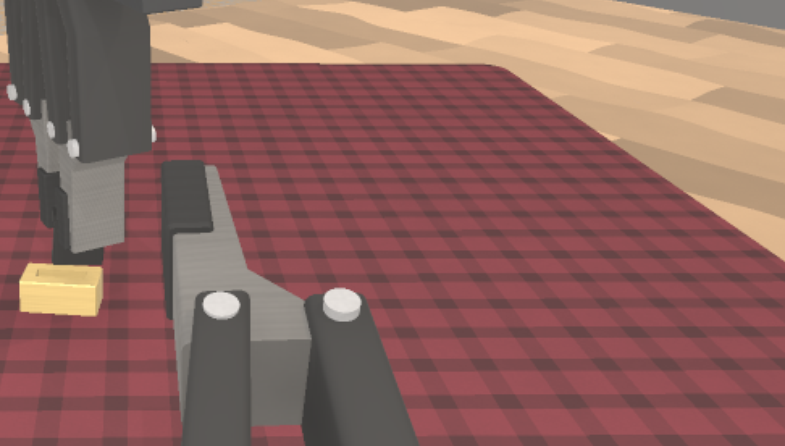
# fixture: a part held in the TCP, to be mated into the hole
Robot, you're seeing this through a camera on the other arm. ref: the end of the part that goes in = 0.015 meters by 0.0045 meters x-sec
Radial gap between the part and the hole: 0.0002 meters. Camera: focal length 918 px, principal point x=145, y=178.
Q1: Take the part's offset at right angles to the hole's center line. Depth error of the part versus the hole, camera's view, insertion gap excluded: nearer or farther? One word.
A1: nearer
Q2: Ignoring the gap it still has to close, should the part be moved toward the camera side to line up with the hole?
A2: No
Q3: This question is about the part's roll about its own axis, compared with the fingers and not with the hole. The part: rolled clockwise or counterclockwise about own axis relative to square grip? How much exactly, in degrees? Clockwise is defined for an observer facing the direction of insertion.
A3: Clockwise, 17°
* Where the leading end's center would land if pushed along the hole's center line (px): x=77, y=277
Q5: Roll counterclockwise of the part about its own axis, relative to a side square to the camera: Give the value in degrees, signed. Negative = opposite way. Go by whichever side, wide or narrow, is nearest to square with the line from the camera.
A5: 7
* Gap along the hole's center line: 5.5 mm
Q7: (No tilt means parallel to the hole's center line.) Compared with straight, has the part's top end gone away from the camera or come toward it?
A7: Toward
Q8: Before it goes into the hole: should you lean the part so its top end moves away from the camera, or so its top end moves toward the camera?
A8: away
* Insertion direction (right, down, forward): [-0.01, 0.93, 0.37]
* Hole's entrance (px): x=61, y=274
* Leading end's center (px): x=76, y=261
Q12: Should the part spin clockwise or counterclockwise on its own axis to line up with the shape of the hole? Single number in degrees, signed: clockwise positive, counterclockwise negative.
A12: 15
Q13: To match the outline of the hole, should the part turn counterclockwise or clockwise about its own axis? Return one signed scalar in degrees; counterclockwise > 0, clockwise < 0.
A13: -15
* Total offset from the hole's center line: 5.5 mm
